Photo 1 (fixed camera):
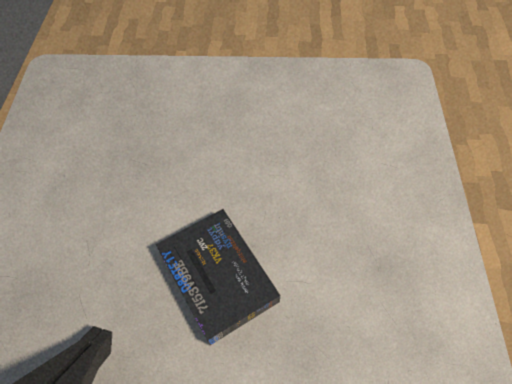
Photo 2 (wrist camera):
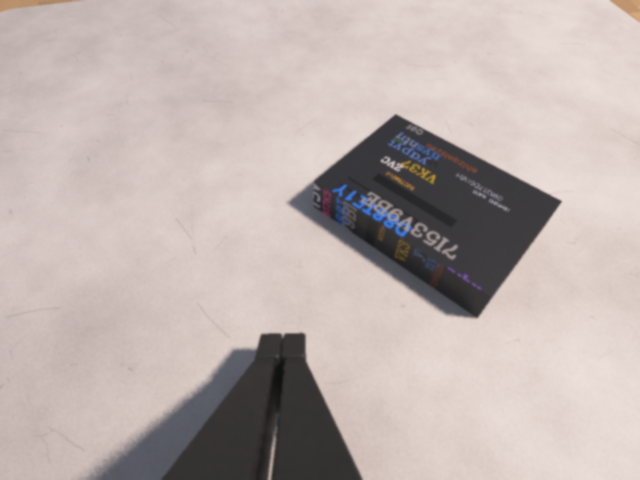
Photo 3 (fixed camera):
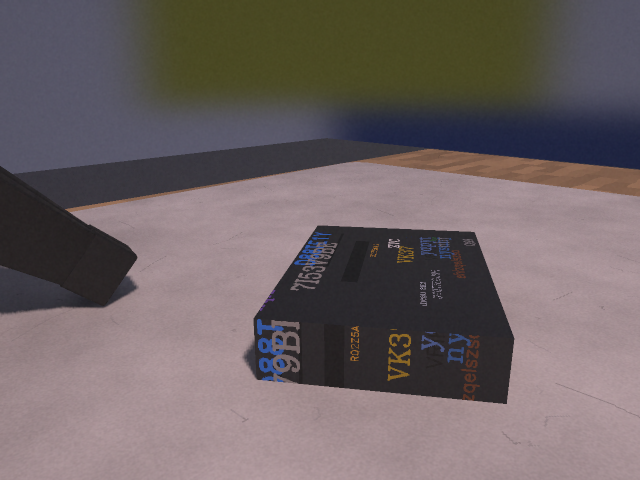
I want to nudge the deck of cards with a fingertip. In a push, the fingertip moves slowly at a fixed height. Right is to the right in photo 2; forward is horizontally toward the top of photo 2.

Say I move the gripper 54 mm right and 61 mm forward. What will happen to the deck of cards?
It slides along with almost no turn.
